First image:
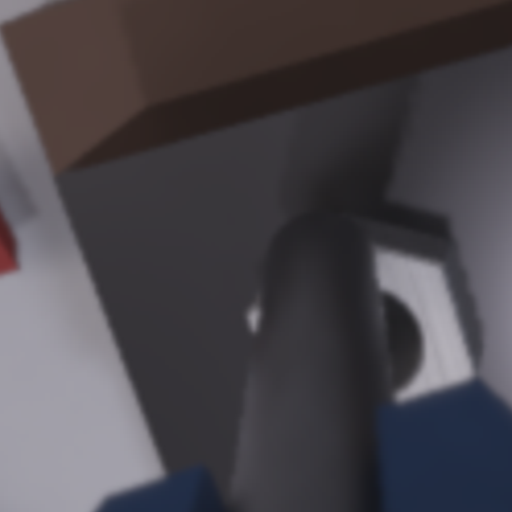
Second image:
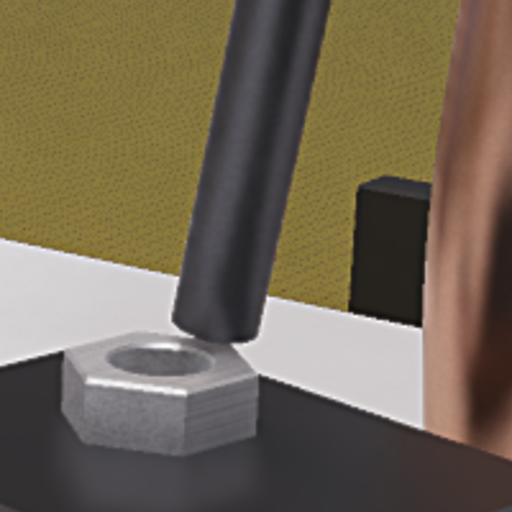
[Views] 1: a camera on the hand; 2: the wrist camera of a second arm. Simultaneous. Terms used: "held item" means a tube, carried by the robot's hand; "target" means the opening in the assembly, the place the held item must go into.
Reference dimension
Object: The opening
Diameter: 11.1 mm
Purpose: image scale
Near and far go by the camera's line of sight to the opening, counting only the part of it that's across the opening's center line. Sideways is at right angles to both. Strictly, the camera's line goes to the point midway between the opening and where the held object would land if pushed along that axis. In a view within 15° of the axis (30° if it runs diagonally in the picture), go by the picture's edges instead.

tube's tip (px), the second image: (214, 324)
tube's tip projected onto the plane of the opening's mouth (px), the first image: (324, 257)
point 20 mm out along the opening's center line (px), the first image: (323, 432)
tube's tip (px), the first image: (320, 264)
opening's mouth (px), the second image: (160, 359)
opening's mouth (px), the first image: (360, 344)
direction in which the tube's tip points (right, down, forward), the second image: [-0.14, 0.87, 0.47]

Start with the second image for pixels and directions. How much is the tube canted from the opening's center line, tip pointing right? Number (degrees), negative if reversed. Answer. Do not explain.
-8.1

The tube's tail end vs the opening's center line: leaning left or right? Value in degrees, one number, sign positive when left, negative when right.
-8.1
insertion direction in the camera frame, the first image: [0.16, -0.33, 0.93]
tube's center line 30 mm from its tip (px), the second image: (269, 66)
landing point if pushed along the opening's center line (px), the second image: (213, 343)
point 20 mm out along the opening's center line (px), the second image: (168, 178)

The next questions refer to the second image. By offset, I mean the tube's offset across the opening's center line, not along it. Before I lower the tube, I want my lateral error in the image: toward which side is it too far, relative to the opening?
The right.

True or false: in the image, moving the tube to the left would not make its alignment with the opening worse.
True

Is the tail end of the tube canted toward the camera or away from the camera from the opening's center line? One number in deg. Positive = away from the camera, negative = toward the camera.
-6.9

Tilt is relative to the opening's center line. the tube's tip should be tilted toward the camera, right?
yes

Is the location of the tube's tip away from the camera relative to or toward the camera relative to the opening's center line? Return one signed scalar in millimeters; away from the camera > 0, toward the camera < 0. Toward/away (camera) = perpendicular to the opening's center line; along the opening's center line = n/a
+6.7
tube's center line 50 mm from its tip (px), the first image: (320, 472)

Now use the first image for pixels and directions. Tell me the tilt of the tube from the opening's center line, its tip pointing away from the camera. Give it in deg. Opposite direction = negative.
+7.7
